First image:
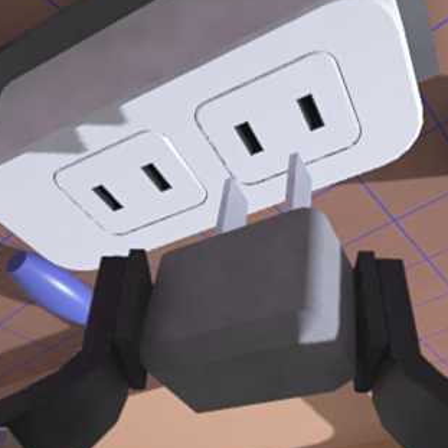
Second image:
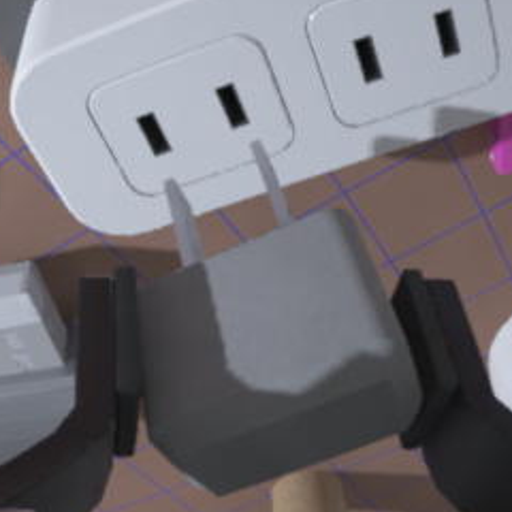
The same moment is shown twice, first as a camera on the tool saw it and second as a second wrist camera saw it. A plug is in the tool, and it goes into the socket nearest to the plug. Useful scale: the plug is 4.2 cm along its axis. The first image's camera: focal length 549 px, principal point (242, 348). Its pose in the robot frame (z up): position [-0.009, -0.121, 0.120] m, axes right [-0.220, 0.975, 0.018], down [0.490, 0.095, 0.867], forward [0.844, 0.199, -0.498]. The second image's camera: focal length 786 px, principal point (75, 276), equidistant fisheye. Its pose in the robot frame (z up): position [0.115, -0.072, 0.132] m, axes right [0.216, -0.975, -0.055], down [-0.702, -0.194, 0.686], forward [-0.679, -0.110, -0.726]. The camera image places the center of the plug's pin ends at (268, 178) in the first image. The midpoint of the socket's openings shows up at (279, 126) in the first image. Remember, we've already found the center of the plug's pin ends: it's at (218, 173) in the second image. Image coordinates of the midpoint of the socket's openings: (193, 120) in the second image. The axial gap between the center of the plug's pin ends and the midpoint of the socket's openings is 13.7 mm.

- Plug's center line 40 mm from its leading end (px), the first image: (243, 369)
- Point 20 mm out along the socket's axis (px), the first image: (285, 204)
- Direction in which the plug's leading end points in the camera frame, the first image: [0.11, -0.82, 0.56]
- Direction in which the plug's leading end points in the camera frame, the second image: [-0.07, -0.73, 0.67]
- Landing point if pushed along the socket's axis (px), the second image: (210, 120)
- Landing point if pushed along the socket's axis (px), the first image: (265, 127)

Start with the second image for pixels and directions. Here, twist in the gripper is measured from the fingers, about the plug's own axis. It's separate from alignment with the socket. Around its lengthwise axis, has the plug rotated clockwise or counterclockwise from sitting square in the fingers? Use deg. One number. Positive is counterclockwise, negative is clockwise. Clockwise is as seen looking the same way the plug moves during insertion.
28

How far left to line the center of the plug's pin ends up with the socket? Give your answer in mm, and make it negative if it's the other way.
3

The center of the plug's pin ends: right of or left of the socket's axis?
Right

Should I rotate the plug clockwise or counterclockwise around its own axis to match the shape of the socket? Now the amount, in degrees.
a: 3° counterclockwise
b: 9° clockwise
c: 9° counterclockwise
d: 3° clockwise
d

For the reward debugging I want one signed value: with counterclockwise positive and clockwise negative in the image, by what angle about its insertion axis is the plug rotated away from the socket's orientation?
3°

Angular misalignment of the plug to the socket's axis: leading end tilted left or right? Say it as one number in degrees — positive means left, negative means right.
6

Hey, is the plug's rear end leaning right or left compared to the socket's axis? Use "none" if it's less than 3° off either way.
Right

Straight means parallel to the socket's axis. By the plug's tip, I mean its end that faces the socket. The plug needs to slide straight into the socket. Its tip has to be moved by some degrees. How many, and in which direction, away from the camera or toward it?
6 degrees, away from the camera.
